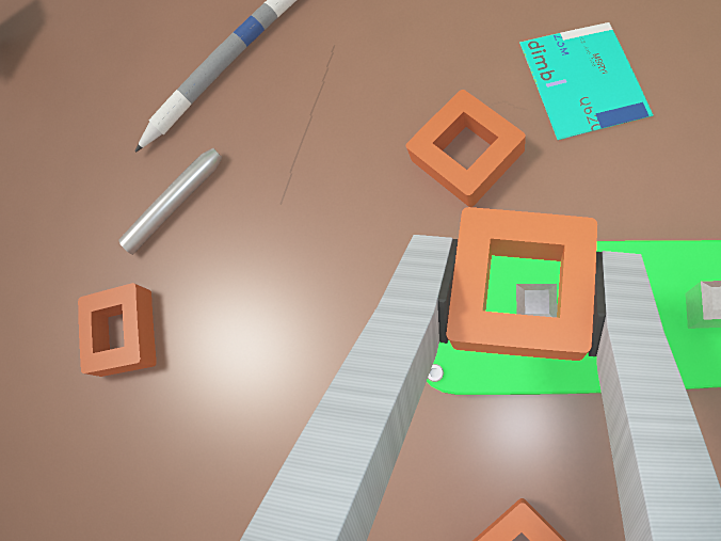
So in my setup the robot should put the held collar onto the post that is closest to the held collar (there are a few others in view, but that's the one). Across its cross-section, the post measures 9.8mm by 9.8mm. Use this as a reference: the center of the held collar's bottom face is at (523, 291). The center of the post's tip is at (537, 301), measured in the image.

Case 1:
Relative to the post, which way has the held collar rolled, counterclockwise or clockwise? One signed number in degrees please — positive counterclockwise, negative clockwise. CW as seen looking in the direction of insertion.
-6
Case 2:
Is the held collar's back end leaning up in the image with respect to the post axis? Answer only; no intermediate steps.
Yes
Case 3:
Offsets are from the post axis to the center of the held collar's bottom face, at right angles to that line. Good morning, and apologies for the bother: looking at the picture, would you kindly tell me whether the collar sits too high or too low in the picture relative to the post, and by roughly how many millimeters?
Too low, by 3.0 mm
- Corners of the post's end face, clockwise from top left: (524, 290), (548, 289), (549, 313), (525, 313)
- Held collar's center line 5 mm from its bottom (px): (523, 284)
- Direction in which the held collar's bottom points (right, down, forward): [0.02, 0.32, 0.95]
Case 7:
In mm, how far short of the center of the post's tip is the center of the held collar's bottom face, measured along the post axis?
Can't tell exactly when looking along the axis: about 23 to 38 mm. A side view would settle it.
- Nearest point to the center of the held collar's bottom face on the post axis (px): (541, 276)
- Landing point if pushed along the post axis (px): (521, 314)
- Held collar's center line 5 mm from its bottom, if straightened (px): (523, 285)
